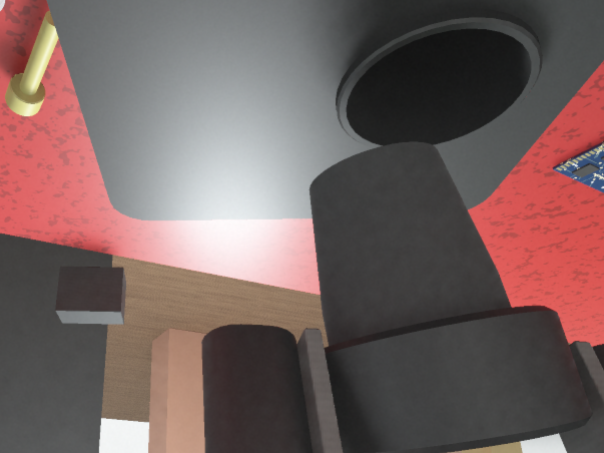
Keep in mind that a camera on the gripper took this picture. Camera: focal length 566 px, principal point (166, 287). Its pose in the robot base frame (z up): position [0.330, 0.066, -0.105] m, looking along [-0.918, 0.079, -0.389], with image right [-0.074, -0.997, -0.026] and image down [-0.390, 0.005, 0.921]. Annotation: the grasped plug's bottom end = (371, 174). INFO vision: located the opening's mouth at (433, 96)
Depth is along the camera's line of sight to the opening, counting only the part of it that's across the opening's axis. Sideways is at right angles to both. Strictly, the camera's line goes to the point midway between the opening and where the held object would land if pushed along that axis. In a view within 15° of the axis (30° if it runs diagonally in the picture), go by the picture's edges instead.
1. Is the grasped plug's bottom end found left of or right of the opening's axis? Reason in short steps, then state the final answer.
Tip at (371, 174), opening at (433, 96)
Gap along the axis ≈ 8.5 mm
Pushed straight in, it lands at (365, 131)
Its miss has a component of 72.7 px left
Scale that way ≈ 6.87 px/mm
Offset = 72.7 / 6.87 = 10.6 mm
=> left
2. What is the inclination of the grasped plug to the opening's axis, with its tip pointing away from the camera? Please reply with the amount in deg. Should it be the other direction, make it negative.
-12
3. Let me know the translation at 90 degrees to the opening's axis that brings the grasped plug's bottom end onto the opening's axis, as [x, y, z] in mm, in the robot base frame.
[8.0, -8.2, 0.0]
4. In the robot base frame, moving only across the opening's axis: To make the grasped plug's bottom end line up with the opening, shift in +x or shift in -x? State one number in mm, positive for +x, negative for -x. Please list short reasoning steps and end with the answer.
Move right ≈ 10.6 mm, along [0.37, -0.93, 0.00]
Move away from the camera ≈ -4.4 mm, along [-0.93, -0.37, 0.00]
x: 10.6 × 0.37 + -4.4 × -0.93 = 8.0 mm
=> 8.0
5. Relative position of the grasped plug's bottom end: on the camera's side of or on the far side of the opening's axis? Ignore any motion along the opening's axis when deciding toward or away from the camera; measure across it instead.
far side
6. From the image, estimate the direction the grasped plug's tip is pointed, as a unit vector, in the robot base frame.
[0.16, 0.18, -0.97]
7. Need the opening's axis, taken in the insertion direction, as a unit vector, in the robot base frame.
[0.00, 0.00, -1.00]
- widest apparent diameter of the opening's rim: 193 px
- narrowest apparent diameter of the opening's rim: 106 px
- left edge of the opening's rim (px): (347, 119)
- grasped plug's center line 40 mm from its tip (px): (442, 425)
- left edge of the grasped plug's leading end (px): (310, 194)
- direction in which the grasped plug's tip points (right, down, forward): [-0.17, -0.95, 0.25]
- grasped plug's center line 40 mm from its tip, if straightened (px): (405, 425)
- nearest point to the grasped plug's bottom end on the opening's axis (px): (442, 142)
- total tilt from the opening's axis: 14 degrees
